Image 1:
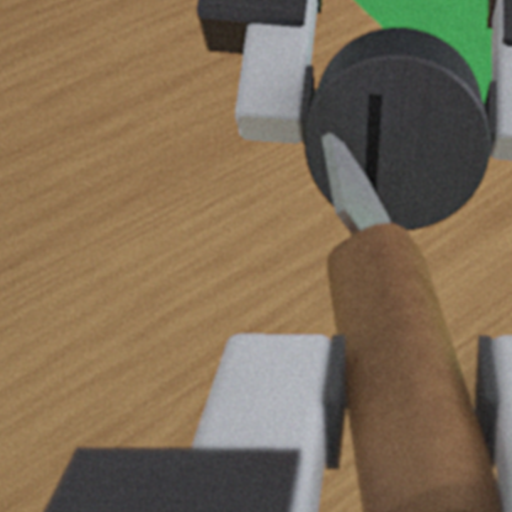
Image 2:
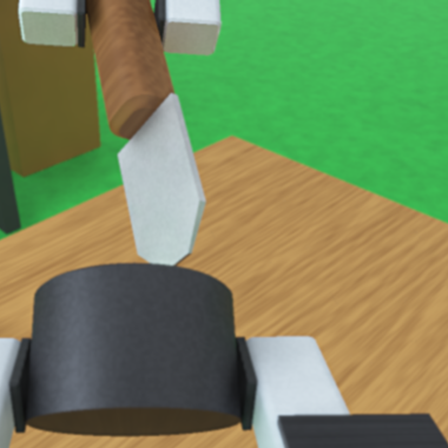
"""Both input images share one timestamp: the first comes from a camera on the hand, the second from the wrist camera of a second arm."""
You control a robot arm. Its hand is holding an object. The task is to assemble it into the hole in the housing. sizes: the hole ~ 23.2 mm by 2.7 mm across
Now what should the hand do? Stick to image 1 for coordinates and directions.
Tilt the object's back end 10.0 deg to the left and 3.8 deg toward the viewer, pivoting on its tip. Turn it 33.6 deg clockwise, as seen from its back end. Move the object 3.7 mm to the right. Then push it straight in.
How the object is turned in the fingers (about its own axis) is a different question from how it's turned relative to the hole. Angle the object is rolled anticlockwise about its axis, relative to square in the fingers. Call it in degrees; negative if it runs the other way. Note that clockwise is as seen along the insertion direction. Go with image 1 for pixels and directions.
+29.1
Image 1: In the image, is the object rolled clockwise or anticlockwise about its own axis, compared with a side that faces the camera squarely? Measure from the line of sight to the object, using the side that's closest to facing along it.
anticlockwise
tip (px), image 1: (352,160)
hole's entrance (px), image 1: (372,148)
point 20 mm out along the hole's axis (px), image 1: (368,186)
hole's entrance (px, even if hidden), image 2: (160,300)
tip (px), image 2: (177,263)
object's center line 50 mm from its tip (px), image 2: (135,80)
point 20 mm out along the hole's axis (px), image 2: (158,210)
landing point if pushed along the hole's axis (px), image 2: (178,299)
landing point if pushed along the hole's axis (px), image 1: (354,146)
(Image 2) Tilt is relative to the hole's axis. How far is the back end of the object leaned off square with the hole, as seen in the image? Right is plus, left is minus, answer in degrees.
-10.0°
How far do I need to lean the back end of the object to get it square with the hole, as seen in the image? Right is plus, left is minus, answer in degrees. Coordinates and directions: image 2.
10.0°
